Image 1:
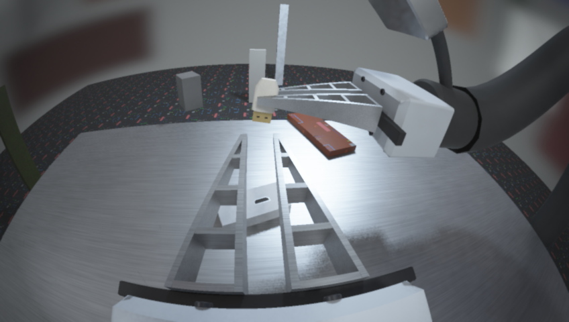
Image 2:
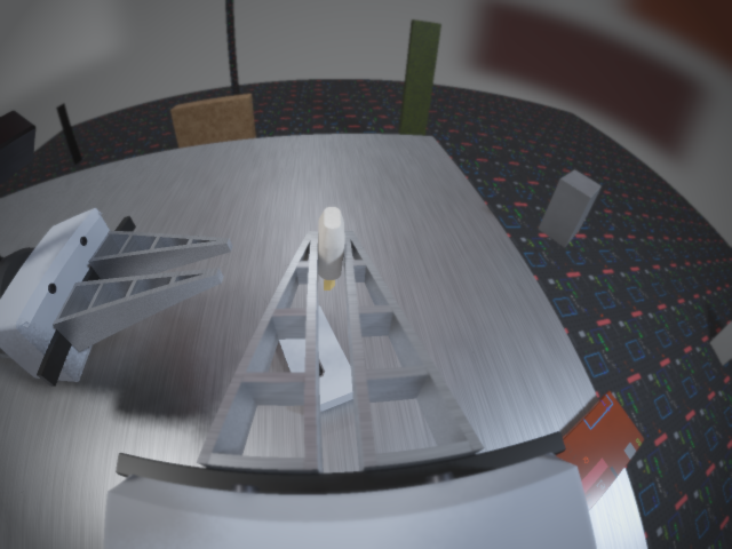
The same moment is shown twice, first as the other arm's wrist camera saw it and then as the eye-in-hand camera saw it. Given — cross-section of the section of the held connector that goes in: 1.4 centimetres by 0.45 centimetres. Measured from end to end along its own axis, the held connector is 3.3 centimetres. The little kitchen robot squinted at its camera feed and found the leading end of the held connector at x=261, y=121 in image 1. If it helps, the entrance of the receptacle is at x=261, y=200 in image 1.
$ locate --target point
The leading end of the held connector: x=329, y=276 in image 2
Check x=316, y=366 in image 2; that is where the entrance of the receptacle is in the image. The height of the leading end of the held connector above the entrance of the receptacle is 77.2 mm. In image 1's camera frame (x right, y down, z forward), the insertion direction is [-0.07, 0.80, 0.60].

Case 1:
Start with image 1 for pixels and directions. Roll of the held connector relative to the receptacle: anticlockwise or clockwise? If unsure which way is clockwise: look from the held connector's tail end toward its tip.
Clockwise
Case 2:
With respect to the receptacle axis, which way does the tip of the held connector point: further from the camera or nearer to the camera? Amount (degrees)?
Nearer, 3 deg
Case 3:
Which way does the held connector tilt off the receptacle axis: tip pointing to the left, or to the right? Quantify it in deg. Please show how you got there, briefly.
Tip at x=261, y=121
30 mm back along its center line: x=267, y=83
If it were straight, that would be at x=262, y=83
The difference has a component of 5.7 px to the right
At about 1.41 px/mm, that's 5.7 / 1.41 = 4.0 mm
Its tail end leans asin(4.0 / 30) = 8° that way, so its tip points to the left
So: Left, 8 deg
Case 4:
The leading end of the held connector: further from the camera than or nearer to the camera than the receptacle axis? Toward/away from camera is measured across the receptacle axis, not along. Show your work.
Image 1: tip at x=261, y=121, receptacle at x=261, y=200
Image 2: tip at x=329, y=276, receptacle at x=316, y=366
Let g be the gap along the axis, d the offset away from image 1's camera, and s the offset to the right in image 1
s ≈ -0.8 mm
In image 1 it looks 59.5 mm out along the axis: 0.68 g + 0.74 d = 59.5
In image 2 it looks 10.0 mm across the axis (right is positive): 0.99 d - 0.14 s = 10.0
Solving: g = 76.6 mm, d = 10.0 mm
So: Further
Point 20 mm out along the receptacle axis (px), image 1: x=261, y=185
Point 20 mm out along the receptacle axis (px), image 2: x=314, y=349
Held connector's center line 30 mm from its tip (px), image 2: x=331, y=224
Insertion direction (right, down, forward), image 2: [-0.06, 0.69, 0.72]
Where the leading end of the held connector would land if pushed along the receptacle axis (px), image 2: x=333, y=364
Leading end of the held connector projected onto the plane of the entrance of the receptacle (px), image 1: x=260, y=192
